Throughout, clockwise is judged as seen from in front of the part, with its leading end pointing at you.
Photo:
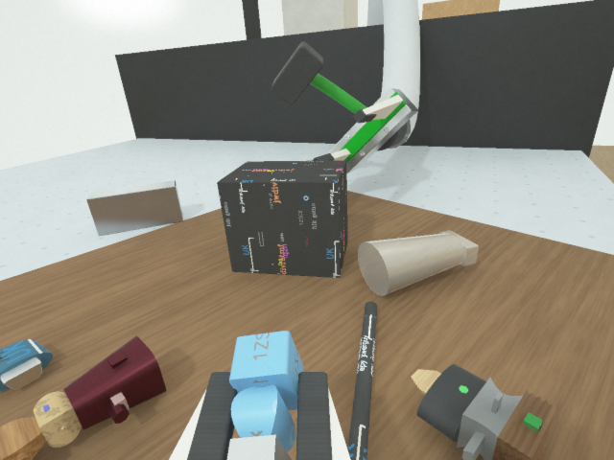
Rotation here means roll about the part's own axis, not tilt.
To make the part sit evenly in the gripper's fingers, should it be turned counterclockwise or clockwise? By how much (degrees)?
12° counterclockwise
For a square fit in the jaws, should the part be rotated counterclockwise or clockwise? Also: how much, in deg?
12° counterclockwise
